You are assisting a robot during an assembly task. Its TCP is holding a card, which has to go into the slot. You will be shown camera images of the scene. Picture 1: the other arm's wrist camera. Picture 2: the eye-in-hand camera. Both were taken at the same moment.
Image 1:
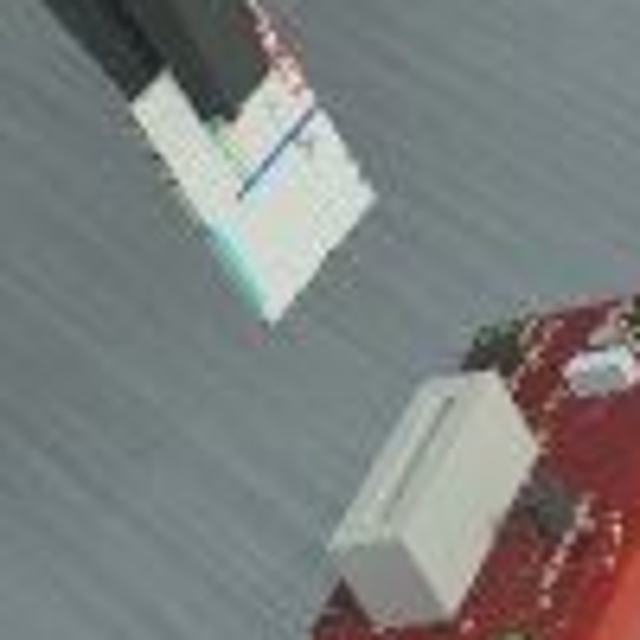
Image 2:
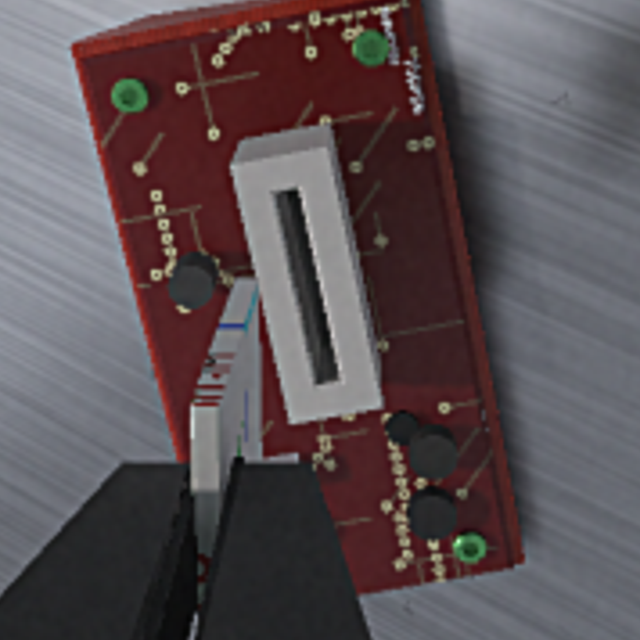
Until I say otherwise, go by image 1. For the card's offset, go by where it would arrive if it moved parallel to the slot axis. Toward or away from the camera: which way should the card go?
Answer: Away from the camera
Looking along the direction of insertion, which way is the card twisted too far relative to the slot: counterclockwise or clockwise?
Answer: clockwise
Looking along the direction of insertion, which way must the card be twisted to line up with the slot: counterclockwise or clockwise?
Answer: counterclockwise
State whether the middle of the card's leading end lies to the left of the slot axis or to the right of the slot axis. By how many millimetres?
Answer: right, 2.9 mm
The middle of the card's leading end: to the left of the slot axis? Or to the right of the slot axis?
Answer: right
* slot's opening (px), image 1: (411,456)
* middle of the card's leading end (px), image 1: (320,260)
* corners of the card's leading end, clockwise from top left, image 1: (364,199), (376,197), (273,325), (261,326)
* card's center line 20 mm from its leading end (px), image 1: (237,131)
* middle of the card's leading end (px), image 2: (250,396)
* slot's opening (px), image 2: (308,289)
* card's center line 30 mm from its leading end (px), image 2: (212,546)
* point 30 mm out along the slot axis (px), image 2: (295,390)
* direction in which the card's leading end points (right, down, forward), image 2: [0.01, -0.22, 0.98]
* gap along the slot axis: 31.2 mm
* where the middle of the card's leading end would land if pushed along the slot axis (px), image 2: (271,290)
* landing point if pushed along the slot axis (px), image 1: (437,455)
